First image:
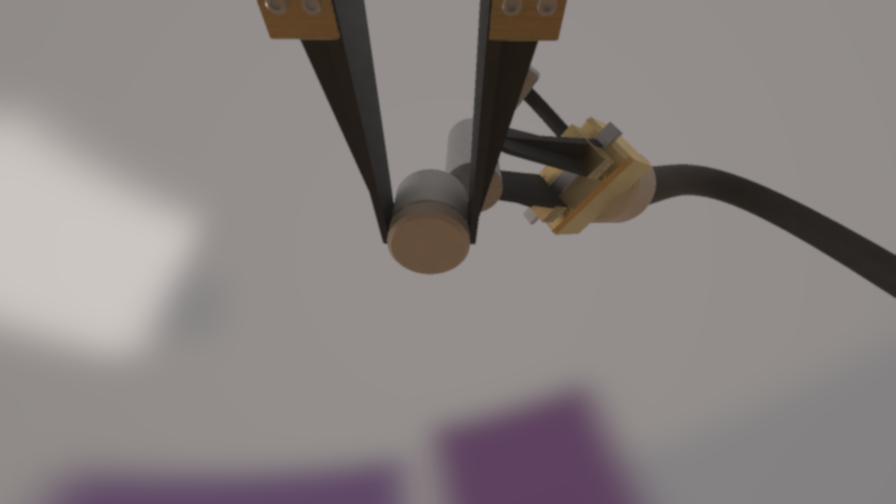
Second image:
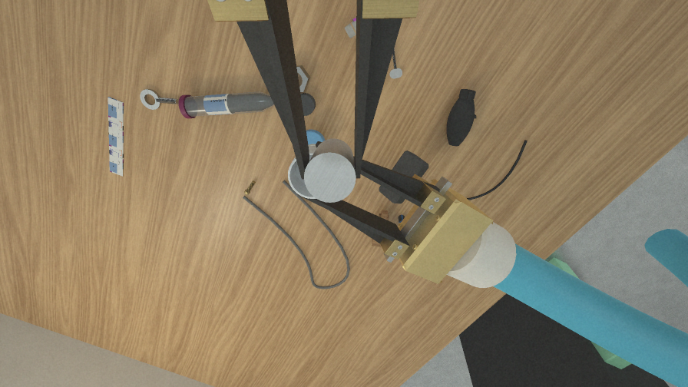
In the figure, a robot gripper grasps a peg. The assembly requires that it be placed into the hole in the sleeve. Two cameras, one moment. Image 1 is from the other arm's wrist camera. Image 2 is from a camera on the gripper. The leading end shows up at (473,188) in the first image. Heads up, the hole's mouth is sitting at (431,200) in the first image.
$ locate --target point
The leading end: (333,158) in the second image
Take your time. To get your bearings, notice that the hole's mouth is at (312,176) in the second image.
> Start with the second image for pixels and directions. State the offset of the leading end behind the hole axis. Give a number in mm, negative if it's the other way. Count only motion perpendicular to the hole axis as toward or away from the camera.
-17.2
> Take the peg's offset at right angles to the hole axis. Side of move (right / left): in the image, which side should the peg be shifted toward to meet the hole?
Left
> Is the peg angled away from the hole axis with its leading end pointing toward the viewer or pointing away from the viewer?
away
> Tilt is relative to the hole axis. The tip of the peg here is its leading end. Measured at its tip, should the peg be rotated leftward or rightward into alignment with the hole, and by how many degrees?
Leftward, 2°
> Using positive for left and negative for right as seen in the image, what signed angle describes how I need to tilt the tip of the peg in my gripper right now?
2°
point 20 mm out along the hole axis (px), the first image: (433,179)
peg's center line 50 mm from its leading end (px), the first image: (471,145)
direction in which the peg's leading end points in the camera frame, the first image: [-0.03, 0.64, -0.77]
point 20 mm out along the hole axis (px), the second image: (309,185)
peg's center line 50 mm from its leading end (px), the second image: (330,175)
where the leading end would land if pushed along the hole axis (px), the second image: (333,158)
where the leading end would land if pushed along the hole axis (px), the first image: (473,189)
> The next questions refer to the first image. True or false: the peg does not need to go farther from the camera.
False
